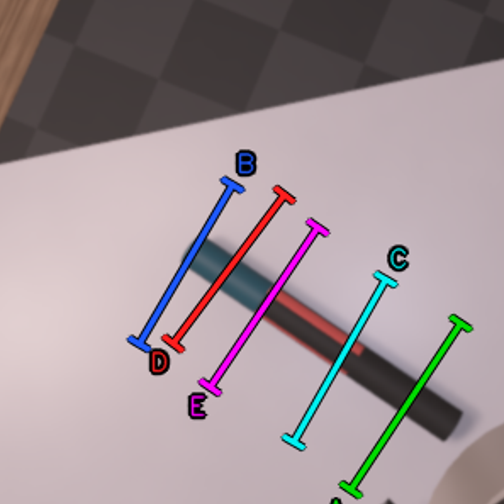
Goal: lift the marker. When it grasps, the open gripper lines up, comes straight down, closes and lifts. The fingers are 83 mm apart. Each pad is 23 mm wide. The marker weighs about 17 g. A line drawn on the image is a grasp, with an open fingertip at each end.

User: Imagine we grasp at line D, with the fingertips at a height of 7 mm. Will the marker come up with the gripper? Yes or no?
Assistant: Yes
